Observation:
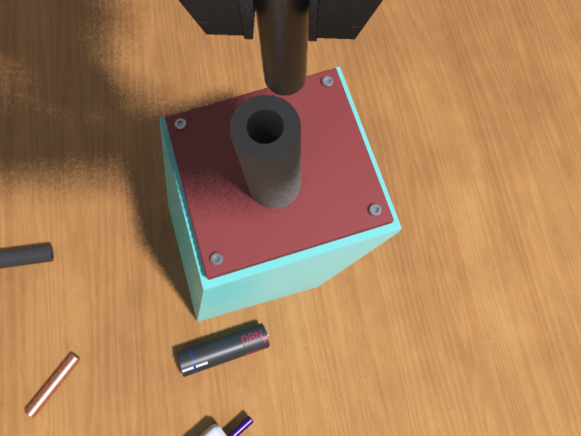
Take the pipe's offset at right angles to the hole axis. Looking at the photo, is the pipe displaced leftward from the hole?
No

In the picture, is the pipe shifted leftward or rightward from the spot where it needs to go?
It's shifted rightward.

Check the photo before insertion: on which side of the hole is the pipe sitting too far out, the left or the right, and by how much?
The right, 7 mm

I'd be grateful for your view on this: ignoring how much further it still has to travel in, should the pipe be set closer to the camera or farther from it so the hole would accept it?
closer
